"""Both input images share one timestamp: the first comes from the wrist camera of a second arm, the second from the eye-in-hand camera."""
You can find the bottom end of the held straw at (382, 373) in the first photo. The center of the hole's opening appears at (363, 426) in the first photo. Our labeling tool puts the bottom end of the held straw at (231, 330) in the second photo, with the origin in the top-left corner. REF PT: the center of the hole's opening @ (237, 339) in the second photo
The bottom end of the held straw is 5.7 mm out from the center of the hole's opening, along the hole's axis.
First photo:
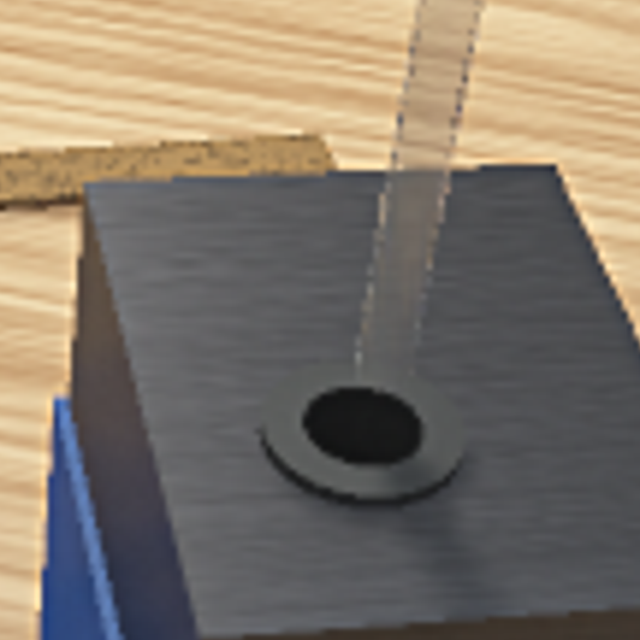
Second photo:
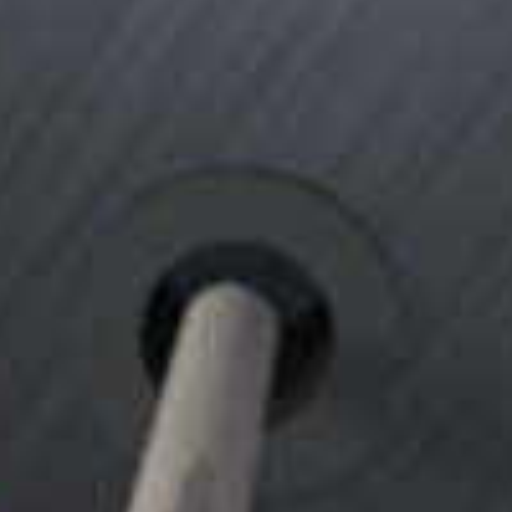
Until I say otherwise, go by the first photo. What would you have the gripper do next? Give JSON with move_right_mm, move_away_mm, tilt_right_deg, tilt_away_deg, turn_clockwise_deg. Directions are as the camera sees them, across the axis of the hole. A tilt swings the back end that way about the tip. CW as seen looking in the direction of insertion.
{"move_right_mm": -0.7, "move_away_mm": -1.6, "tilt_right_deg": 1, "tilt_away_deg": -1, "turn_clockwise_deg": 0}
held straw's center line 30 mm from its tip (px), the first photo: (431, 104)
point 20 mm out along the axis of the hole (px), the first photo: (396, 262)
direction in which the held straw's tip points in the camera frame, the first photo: [-0.06, 0.66, 0.75]
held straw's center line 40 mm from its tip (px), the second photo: (190, 507)
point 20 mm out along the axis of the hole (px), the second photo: (227, 417)
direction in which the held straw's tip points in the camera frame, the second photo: [-0.01, -0.38, 0.92]
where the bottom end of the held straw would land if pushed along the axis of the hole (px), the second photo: (233, 310)
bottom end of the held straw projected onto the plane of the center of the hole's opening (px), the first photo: (372, 417)
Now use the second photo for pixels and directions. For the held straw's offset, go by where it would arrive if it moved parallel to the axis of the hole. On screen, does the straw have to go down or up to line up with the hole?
Down
